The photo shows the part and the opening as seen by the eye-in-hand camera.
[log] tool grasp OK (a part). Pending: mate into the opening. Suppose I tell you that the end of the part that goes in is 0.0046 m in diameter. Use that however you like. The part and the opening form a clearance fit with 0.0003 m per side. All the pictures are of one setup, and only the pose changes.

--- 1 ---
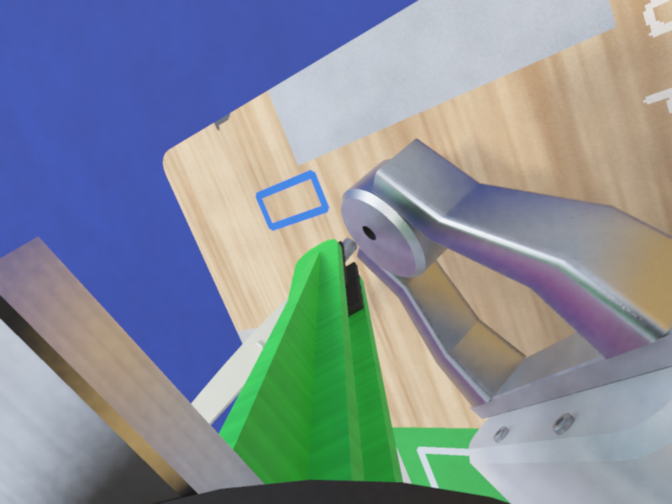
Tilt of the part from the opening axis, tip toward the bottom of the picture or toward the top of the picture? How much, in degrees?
Up, 6.0°
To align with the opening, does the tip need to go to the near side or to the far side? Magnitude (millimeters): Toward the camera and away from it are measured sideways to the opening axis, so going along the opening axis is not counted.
Near side, 4 mm
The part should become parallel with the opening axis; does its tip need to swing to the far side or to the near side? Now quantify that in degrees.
Near side, 4.6°

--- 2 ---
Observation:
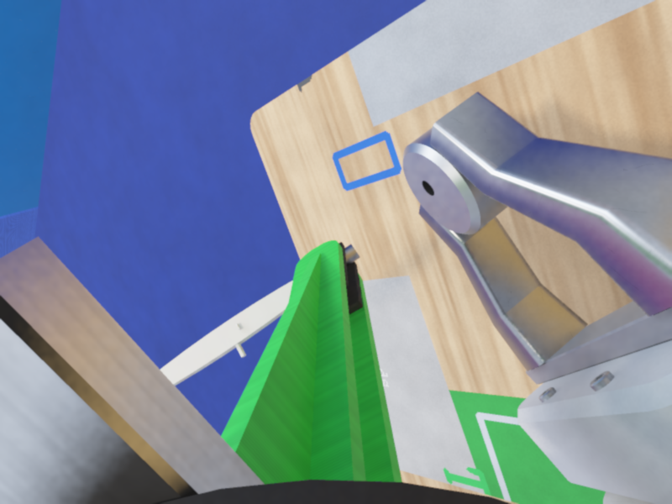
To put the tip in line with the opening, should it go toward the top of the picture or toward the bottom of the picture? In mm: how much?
Up, 2 mm
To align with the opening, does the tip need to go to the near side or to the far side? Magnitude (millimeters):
Far side, 1 mm
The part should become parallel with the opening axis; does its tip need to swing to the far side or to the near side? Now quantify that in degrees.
Far side, 12.3°

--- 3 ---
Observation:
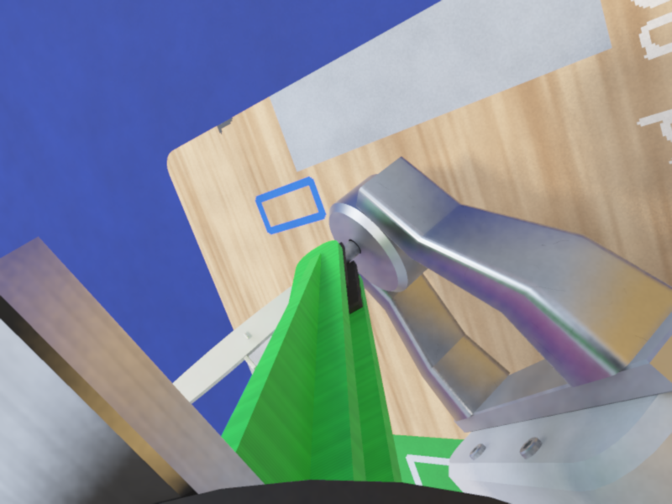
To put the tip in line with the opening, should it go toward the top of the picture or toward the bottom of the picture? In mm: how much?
0 mm
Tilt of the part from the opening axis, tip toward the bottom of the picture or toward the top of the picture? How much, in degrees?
Up, 0.5°
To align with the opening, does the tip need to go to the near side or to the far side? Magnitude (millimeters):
0 mm
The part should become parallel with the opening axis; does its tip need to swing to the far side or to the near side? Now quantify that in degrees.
Far side, 0.2°

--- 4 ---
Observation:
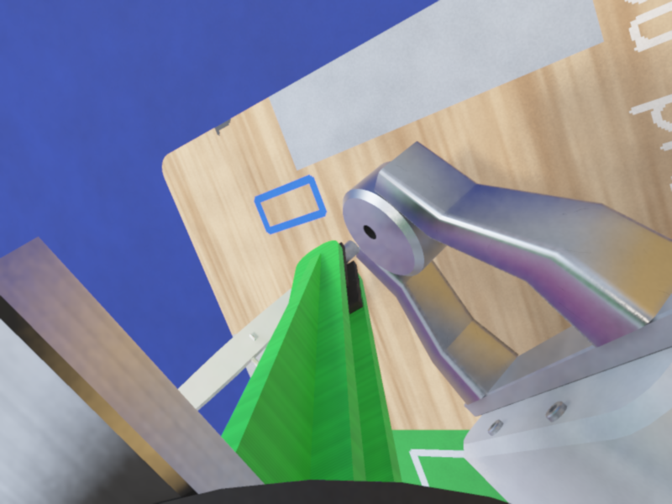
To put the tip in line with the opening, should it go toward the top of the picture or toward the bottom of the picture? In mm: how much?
0 mm
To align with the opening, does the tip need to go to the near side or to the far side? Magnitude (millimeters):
0 mm
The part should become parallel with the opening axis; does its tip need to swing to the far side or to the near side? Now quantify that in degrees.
Near side, 3.7°

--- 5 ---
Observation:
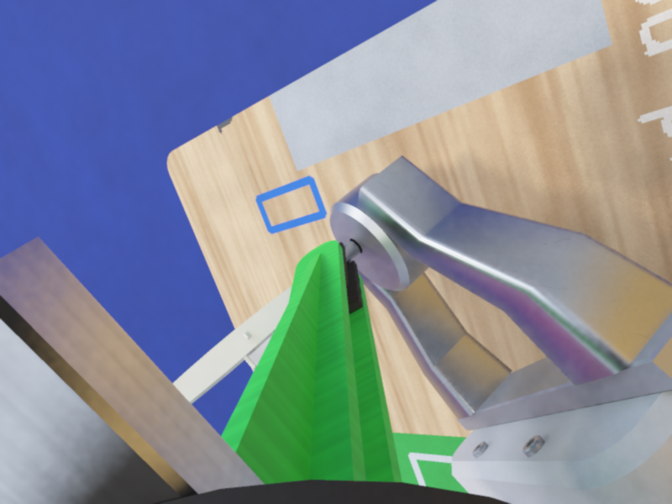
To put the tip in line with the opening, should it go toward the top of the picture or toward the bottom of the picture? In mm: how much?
0 mm
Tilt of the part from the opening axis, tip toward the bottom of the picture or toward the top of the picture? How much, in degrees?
0.0°
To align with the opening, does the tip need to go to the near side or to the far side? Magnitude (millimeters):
0 mm
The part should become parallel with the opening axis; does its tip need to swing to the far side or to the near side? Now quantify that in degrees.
0.0°
